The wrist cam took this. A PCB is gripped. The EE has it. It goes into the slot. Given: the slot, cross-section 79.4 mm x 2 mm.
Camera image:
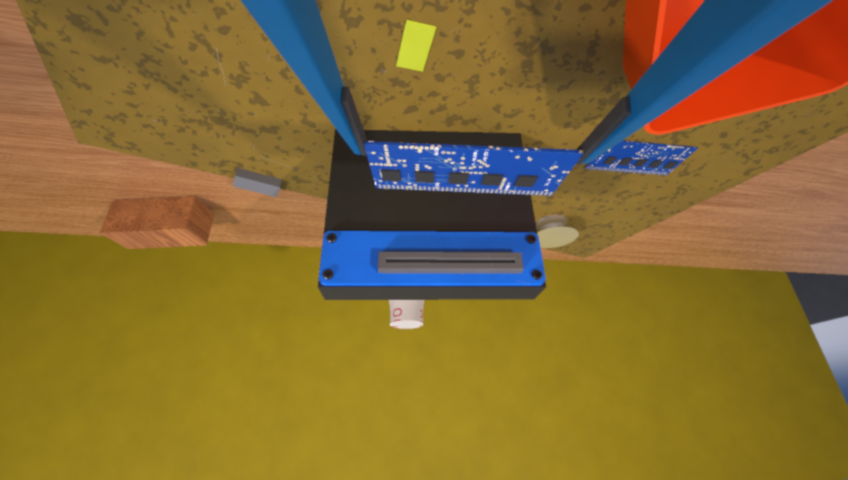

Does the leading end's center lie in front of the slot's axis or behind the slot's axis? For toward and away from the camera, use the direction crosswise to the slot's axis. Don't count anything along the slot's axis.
Behind
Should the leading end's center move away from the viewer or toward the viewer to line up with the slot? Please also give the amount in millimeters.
Toward, 2 mm
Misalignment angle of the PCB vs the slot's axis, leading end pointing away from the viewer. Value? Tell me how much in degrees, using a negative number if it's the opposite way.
10
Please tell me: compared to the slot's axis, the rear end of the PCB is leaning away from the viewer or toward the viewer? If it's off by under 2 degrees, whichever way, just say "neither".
Toward
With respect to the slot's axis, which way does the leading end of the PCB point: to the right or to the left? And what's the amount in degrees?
Right, 1 degree
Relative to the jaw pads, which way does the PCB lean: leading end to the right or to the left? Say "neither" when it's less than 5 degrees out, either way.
neither
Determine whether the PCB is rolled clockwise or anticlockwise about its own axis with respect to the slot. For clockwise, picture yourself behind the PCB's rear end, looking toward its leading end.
Clockwise
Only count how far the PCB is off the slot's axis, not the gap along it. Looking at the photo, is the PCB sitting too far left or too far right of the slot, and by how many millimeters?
Too far left, 3 mm
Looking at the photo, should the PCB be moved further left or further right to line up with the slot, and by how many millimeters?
Further right, 3 mm
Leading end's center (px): [463, 190]
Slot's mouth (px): [451, 260]
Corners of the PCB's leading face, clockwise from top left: [380, 185], [547, 192], [547, 195], [380, 188]
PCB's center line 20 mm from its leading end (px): [468, 169]
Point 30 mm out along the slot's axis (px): [457, 238]
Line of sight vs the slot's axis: 25 degrees
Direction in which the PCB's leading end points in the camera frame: [0.00, 0.30, 0.95]
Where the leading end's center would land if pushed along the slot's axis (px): [447, 255]
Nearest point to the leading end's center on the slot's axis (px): [469, 196]
